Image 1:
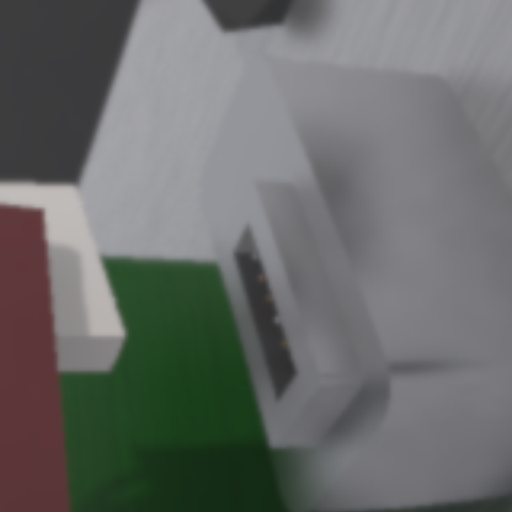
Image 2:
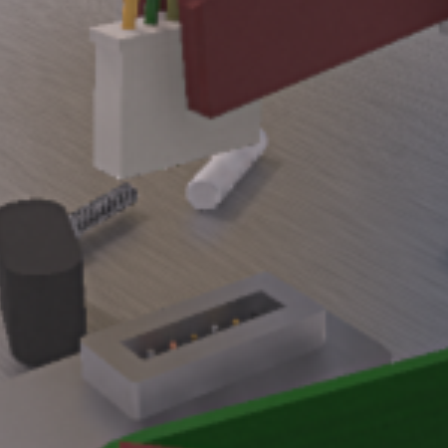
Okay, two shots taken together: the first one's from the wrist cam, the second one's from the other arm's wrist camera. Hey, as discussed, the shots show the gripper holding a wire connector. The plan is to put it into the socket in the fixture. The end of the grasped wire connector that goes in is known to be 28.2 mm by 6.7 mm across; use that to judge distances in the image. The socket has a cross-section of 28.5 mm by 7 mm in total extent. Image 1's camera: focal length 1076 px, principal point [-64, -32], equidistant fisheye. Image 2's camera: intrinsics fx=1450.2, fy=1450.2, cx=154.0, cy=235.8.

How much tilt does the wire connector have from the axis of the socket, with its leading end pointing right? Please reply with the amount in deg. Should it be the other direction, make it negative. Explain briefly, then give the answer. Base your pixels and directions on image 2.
Leading end at [178, 156]
10 mm back along its center line: [180, 95]
If it were straight, that would be at [177, 96]
The difference has a component of 3.7 px right
At about 6.44 px/mm, that's 3.7 / 6.44 = 0.6 mm
Its rear end leans asin(0.6 / 10) = 3° that way, so its leading end points left
Answer: -3
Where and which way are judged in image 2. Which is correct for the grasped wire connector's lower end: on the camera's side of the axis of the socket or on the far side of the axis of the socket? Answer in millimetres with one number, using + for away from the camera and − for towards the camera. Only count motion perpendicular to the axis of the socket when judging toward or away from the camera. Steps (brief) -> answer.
Image 2: leading end at [178, 156], socket at [204, 323]
Image 1: leading end at [93, 273], socket at [263, 308]
Let g be the gap along the axis, d the offset away from image 2's camera, and s the offset to the right in image 2
s ≈ -3.5 mm
In image 2 it looks 26.6 mm out along the axis: 0.86 g + 0.5 d = 26.6
In image 1 it looks 22.7 mm out along the axis: 0.9 g - 0.44 d - 0.04 s = 22.7
Solving: g = 27.7 mm, d = 5.5 mm
Answer: 5.5
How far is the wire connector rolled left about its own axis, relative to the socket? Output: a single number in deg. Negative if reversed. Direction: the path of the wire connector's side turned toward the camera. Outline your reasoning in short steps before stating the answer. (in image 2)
Across its leading end, its midline runs from [107, 174] to [245, 138]
Matched to the socket, that would run from [103, 172] to [249, 140]
So it's rolled about 4° right
Answer: -4
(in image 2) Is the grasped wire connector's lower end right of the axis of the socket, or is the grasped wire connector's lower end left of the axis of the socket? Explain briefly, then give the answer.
Leading end at [178, 156], socket at [204, 323]
Gap along the axis ≈ 27.7 mm
Pushed straight in, it lands at [183, 308]
Its miss has a component of 21.0 px left
Scale that way ≈ 6.05 px/mm
Offset = 21.0 / 6.05 = 3.5 mm
Answer: left
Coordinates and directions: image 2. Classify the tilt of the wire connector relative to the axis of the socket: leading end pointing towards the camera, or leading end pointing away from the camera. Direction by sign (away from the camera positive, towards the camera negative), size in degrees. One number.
-3
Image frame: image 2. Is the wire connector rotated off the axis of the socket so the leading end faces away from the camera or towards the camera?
towards
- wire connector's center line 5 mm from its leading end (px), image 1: [58, 273]
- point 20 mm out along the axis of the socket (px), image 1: [133, 304]
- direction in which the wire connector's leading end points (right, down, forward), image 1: [0.98, 0.09, 0.18]
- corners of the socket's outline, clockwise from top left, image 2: [119, 342], [260, 290], [286, 306], [143, 360]
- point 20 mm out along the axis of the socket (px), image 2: [202, 213]
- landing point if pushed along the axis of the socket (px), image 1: [279, 281]
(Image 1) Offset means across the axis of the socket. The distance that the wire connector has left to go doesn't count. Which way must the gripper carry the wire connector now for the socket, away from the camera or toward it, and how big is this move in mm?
Away from the camera, 5.0 mm.
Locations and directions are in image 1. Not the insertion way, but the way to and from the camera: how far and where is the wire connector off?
5.0 mm too close to the camera
